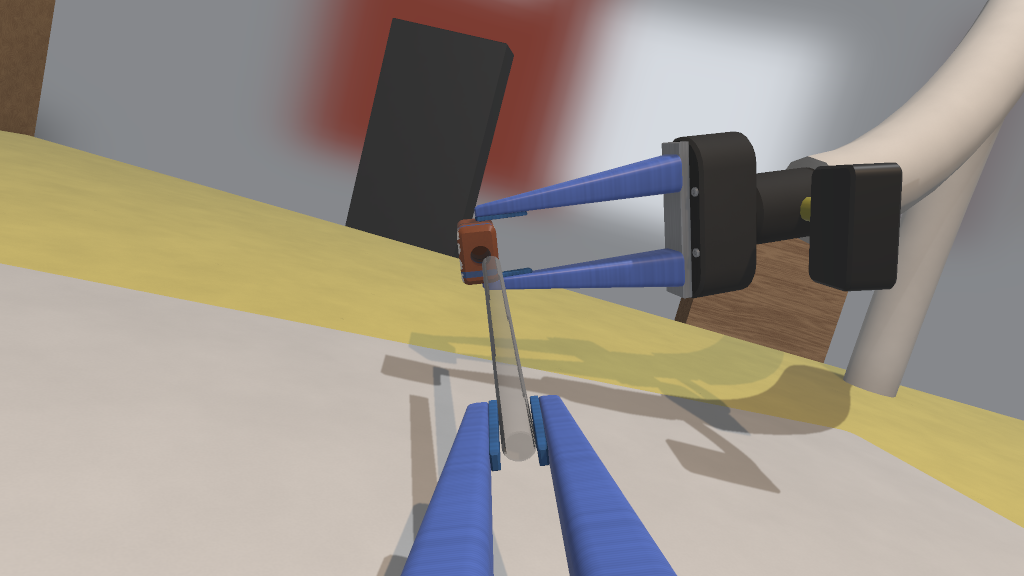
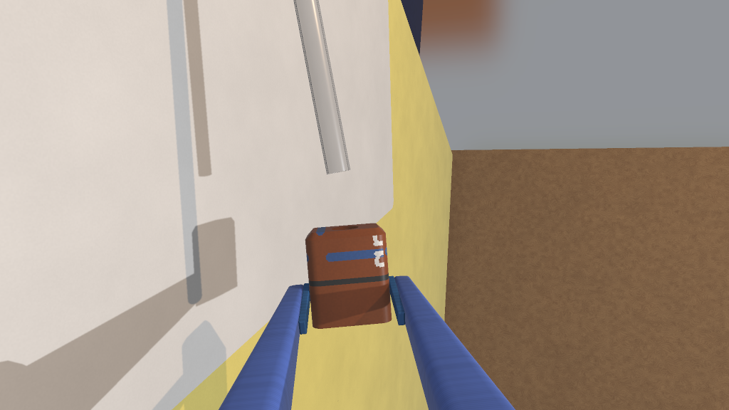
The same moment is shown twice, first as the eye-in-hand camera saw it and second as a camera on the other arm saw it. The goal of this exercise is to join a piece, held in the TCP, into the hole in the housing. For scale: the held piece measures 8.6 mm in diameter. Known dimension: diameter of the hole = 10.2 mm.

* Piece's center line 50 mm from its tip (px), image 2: (312, 31)
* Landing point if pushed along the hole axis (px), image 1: (489, 256)
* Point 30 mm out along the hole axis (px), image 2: (338, 146)
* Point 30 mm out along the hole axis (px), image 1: (483, 268)
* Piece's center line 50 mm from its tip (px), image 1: (497, 303)
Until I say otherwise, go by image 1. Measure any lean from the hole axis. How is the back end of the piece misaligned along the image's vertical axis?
Tilted down
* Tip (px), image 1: (491, 264)
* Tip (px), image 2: (338, 172)
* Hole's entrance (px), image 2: (344, 227)
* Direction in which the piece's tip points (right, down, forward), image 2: [0.18, 0.98, 0.06]
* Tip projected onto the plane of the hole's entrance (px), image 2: (343, 229)
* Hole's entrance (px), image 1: (480, 256)
